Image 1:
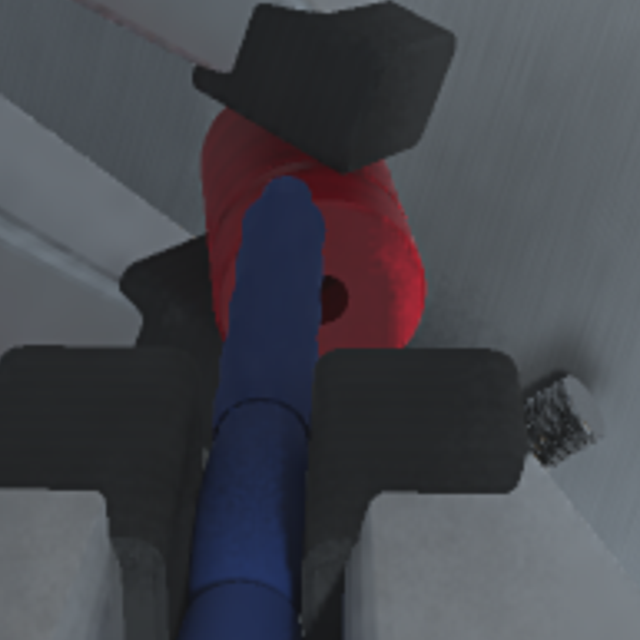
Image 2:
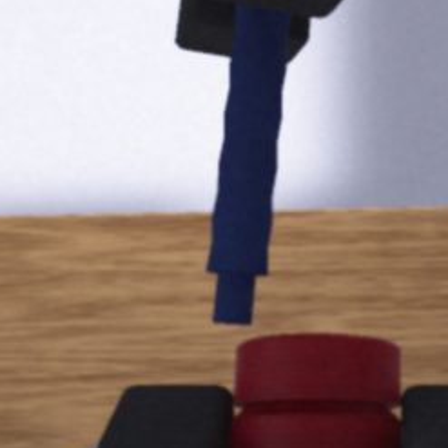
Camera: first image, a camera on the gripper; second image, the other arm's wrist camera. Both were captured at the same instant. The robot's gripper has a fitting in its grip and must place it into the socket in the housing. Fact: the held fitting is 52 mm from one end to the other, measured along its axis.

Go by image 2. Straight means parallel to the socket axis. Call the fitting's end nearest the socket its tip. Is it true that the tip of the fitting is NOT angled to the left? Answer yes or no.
no
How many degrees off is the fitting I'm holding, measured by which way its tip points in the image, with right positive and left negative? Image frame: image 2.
-2°
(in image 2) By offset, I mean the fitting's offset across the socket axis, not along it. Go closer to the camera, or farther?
Farther.
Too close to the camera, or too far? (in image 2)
Too close.
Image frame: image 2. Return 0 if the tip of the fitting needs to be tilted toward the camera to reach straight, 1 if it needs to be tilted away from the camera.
0
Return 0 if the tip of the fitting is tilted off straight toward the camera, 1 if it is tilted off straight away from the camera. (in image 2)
1
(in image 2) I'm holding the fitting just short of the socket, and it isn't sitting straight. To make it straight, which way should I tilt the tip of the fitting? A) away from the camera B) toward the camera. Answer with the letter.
B
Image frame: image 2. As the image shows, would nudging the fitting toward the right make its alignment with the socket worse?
No
